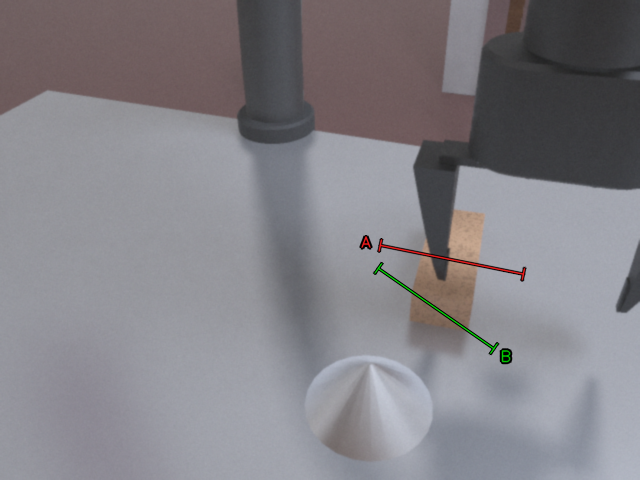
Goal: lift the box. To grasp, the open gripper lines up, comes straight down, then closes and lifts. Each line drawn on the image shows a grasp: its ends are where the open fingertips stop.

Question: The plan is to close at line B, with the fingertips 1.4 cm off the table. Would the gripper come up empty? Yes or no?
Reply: Yes
